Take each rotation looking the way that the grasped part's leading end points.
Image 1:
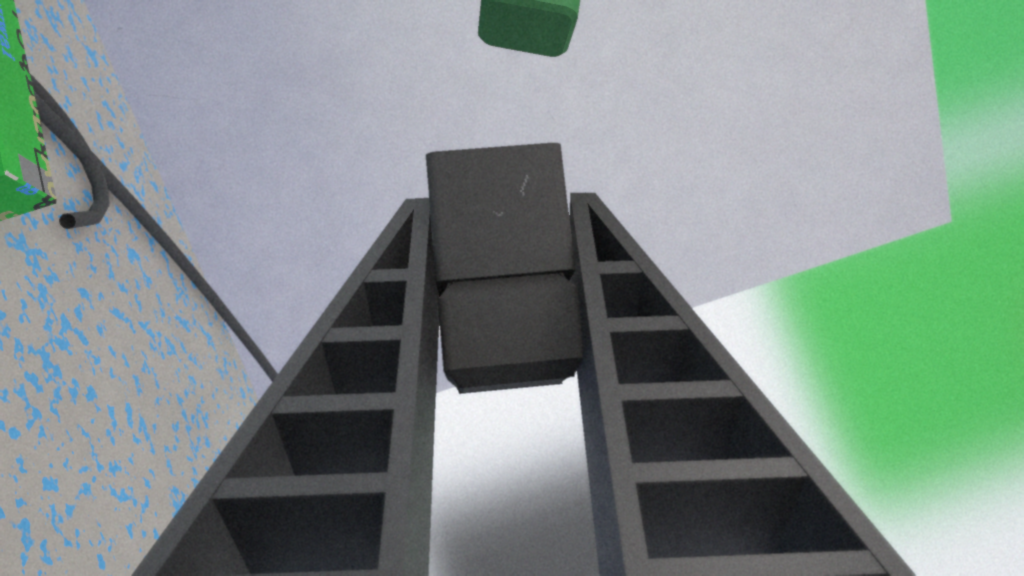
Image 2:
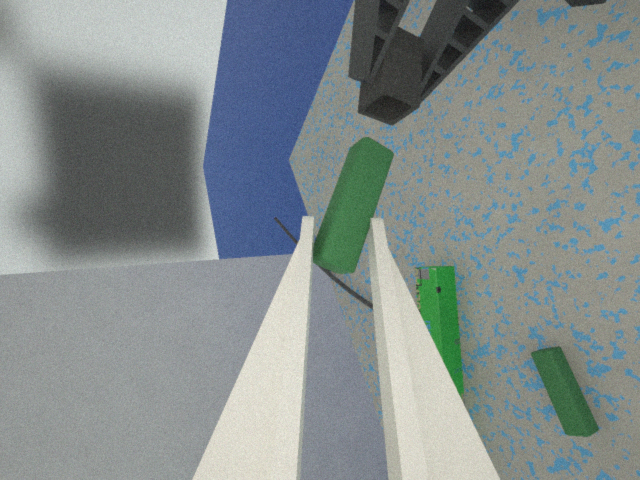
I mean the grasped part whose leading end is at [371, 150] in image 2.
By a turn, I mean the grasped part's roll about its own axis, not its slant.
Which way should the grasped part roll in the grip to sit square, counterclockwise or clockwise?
Counterclockwise

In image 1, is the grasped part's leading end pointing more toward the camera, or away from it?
Toward

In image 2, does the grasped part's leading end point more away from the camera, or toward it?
Away

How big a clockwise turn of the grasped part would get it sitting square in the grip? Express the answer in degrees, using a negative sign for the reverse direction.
-24
